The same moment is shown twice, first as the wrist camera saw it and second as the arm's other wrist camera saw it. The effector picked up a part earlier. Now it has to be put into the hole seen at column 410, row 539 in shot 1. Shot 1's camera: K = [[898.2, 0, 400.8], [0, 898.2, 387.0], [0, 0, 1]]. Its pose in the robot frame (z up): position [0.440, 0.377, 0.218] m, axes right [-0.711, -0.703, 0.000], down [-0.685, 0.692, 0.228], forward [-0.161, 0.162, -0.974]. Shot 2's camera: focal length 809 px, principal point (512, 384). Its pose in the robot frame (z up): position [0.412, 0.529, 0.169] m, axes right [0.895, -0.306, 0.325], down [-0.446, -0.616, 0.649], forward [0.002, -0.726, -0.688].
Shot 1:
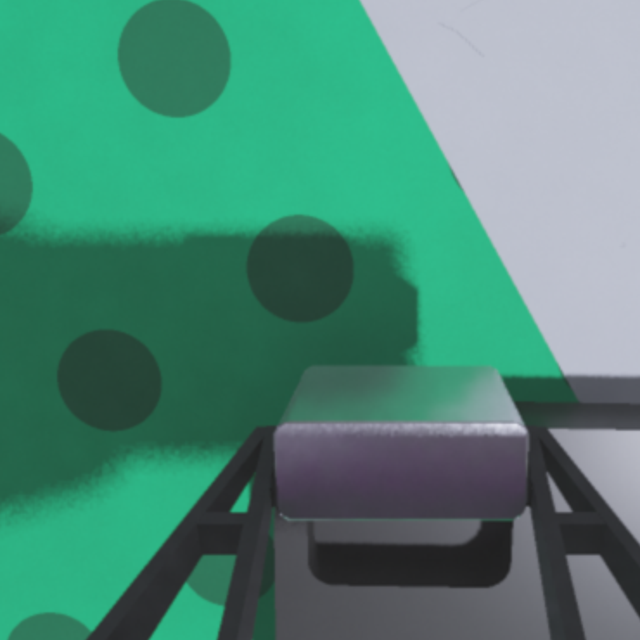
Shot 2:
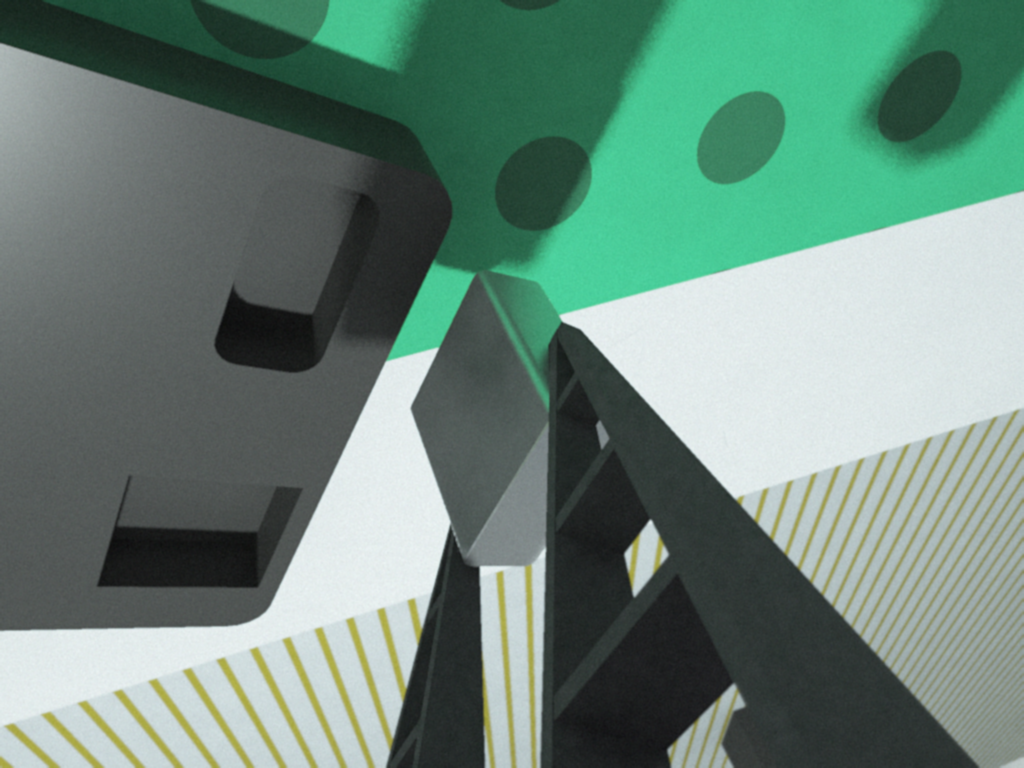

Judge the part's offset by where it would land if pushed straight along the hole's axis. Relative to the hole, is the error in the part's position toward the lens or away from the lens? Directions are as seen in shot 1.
Toward the lens

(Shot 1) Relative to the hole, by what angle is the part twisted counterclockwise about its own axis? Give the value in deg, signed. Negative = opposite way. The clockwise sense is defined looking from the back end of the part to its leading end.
1

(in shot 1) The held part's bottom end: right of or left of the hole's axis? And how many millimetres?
1.4 mm left
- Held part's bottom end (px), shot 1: (401, 404)
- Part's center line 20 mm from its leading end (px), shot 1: (401, 431)
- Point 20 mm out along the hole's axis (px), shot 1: (411, 576)
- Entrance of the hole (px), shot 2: (295, 283)
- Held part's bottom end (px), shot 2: (473, 350)
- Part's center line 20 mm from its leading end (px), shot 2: (502, 412)
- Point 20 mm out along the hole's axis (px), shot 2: (310, 342)
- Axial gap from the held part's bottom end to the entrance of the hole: 16.5 mm
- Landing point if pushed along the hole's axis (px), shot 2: (452, 305)
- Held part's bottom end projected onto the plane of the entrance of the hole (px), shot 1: (401, 386)

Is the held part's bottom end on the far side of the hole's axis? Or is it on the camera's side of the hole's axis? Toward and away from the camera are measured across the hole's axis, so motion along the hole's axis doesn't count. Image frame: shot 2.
Far side

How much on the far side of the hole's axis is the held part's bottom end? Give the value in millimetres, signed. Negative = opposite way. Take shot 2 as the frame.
19.7
